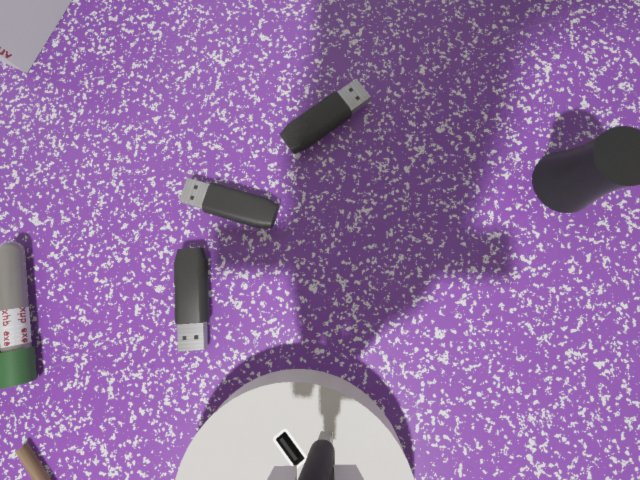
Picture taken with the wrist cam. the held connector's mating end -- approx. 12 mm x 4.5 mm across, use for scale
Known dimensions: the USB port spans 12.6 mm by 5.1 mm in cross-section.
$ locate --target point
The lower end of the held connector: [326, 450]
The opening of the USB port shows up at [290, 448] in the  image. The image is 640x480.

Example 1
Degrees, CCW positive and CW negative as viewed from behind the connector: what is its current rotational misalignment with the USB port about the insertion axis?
-38.5°
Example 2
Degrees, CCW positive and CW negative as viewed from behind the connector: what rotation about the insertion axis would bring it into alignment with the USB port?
38.5°
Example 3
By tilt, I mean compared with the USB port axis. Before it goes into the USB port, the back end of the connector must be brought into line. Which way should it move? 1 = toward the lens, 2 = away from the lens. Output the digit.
2
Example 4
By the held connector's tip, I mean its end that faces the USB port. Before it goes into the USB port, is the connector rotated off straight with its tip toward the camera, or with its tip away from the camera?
It's rotated with its tip away from the camera.
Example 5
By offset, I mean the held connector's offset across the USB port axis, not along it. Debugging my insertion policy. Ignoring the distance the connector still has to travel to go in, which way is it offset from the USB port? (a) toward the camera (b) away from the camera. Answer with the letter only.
a
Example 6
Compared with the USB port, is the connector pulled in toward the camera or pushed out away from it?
Pulled in
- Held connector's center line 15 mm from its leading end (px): [321, 469]
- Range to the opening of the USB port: 14.6 cm
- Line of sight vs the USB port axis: 27.0°
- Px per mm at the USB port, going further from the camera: 2.8
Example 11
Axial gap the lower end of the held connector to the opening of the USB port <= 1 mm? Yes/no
No
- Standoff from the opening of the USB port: 8.3 mm
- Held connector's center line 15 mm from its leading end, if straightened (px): [325, 475]
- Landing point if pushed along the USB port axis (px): [327, 438]
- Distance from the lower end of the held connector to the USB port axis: 14.8 mm
